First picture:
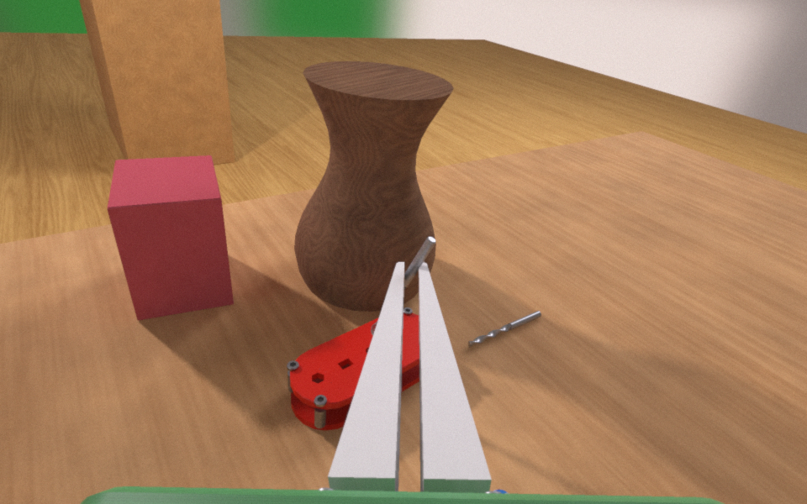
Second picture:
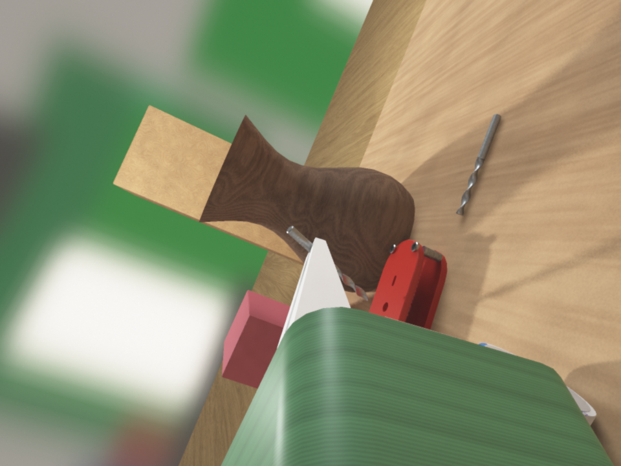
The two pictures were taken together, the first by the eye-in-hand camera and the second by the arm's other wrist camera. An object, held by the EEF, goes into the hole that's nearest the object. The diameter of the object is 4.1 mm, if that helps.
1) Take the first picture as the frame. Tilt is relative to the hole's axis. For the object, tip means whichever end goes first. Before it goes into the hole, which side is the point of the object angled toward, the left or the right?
It's angled toward the left.
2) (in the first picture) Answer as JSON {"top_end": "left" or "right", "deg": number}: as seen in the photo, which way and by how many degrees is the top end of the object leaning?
{"top_end": "right", "deg": 20}
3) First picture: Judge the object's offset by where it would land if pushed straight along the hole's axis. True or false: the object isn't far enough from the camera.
False
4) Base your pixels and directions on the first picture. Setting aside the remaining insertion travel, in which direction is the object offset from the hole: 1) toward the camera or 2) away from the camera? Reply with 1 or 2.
2
